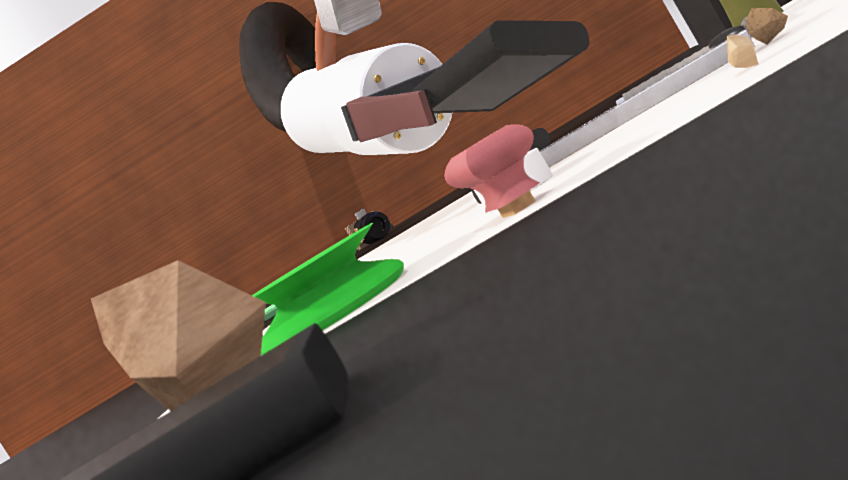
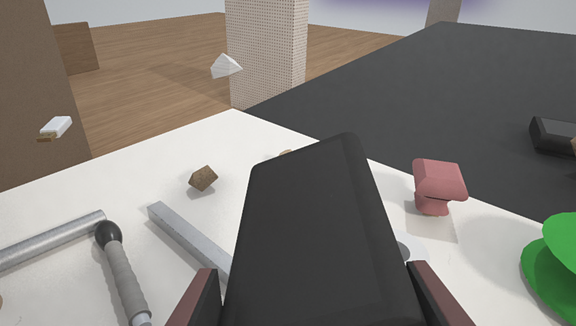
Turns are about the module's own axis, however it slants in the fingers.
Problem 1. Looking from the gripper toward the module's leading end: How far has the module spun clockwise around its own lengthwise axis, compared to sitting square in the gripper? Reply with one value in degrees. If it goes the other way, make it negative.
-19

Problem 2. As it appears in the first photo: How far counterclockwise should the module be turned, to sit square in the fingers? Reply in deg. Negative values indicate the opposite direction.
19

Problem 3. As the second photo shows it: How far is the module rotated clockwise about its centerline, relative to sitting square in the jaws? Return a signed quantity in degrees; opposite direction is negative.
-19

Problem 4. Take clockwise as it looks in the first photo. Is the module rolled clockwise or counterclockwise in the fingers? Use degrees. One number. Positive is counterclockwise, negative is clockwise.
-19
